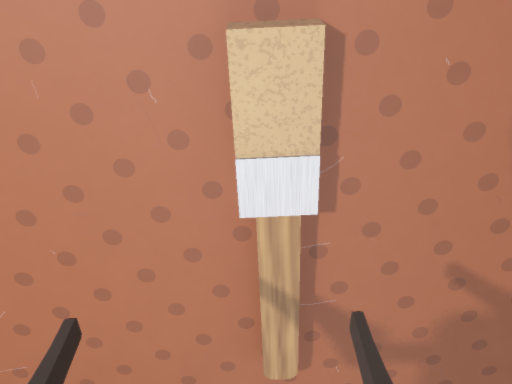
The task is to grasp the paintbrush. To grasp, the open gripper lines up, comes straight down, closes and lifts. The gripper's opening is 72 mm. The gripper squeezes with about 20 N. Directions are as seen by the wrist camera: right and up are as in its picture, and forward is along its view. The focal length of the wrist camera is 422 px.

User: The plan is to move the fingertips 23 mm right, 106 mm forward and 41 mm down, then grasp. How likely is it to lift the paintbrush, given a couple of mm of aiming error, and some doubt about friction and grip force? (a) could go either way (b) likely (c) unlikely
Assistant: b

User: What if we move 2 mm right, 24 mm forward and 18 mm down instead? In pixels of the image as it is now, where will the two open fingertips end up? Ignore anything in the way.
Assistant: (115, 357) and (339, 351)
